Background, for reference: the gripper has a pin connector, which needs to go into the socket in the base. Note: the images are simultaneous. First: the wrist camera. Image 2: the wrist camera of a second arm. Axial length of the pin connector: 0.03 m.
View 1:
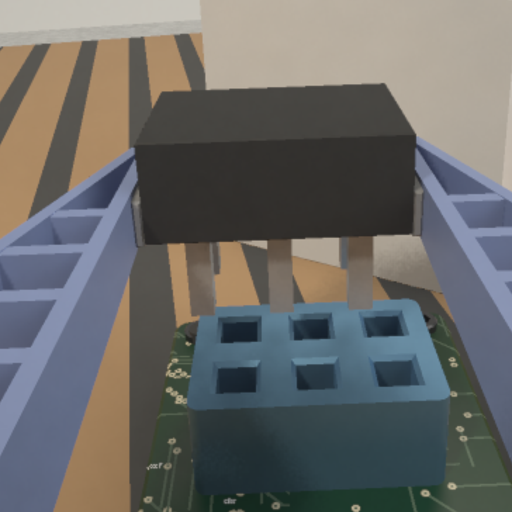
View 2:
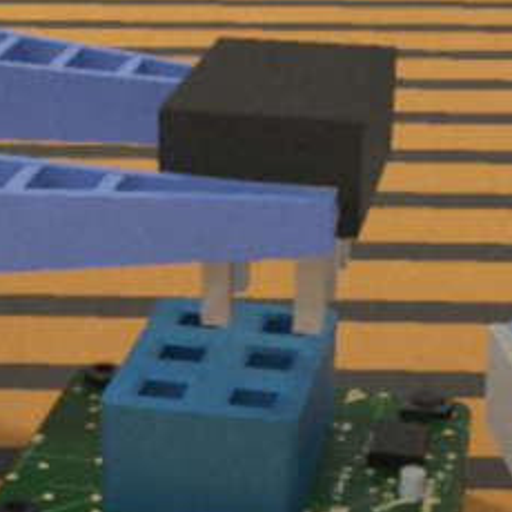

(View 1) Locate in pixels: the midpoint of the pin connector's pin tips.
(280, 285)

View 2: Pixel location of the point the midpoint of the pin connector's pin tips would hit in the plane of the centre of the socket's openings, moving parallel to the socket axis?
(276, 344)

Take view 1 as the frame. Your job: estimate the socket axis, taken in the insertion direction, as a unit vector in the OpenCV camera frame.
[0.03, 0.93, 0.36]

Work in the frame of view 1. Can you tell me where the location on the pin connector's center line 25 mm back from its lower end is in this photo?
(275, 140)

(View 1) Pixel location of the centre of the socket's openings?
(313, 348)

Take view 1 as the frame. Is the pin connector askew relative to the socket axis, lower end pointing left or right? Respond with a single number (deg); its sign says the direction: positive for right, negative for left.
0.0

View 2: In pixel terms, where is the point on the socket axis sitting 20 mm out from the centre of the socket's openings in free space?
(227, 214)

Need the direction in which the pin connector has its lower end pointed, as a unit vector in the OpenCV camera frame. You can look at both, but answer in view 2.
[0.00, 0.91, 0.41]

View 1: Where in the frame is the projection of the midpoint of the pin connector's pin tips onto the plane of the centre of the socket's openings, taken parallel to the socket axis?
(282, 326)

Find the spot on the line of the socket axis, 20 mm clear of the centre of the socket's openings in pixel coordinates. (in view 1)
(311, 235)

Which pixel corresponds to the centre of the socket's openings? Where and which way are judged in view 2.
(225, 353)

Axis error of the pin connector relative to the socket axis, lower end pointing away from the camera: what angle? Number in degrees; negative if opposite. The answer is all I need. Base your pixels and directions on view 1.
0.0

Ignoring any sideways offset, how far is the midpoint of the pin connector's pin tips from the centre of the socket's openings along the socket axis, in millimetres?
7.9 mm

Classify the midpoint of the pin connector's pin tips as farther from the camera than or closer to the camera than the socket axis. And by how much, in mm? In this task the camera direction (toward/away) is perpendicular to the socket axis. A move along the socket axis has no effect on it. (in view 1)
Farther, 6.1 mm

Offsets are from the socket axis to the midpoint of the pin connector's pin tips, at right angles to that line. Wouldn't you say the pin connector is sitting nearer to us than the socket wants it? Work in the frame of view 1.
No

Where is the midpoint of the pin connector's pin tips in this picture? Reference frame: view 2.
(278, 290)
